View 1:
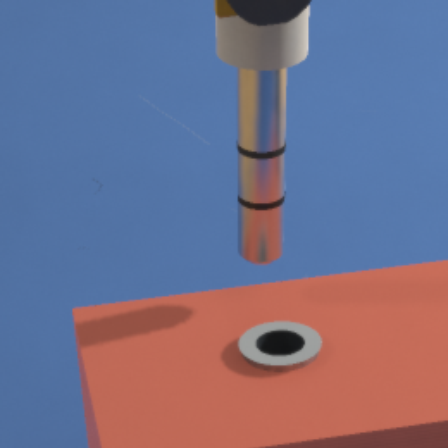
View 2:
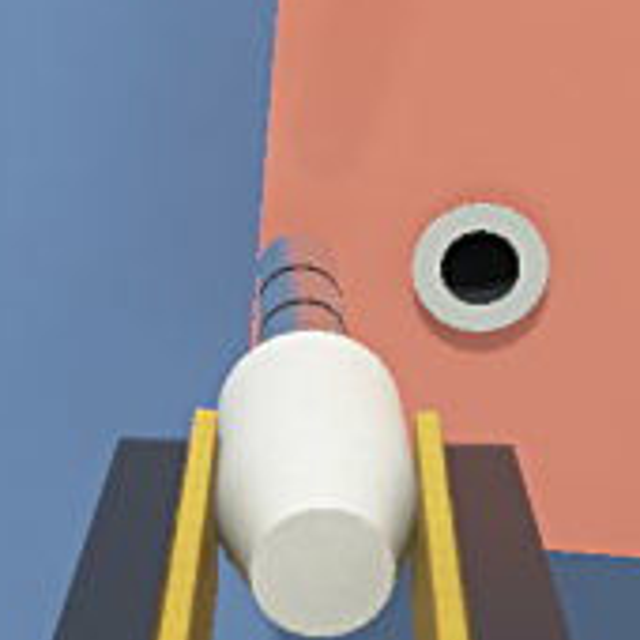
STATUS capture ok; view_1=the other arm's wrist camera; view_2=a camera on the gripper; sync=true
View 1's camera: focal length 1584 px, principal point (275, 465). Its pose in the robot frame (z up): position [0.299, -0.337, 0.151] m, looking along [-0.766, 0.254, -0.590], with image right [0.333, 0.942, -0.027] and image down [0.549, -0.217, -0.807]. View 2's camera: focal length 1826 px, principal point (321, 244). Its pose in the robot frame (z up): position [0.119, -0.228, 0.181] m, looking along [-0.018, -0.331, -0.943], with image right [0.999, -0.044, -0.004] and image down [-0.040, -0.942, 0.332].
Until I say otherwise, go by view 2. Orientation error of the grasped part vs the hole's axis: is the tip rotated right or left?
Left
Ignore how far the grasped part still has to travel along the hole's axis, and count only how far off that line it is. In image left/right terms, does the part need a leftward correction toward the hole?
No
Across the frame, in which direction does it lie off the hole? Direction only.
left
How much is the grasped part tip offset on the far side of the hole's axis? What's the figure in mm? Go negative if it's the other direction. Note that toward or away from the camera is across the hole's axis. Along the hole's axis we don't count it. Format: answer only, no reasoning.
-3
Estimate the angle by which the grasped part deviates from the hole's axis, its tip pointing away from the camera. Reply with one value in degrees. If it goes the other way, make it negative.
1
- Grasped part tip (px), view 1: (260, 256)
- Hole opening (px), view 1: (280, 343)
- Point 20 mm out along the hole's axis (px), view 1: (276, 207)
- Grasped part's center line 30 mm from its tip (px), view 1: (262, 51)
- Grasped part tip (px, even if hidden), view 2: (296, 266)
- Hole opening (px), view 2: (480, 267)
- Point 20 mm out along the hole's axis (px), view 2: (502, 364)
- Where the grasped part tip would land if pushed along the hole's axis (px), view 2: (297, 245)
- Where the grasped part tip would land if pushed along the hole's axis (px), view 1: (261, 287)
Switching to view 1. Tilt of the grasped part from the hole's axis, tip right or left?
Left
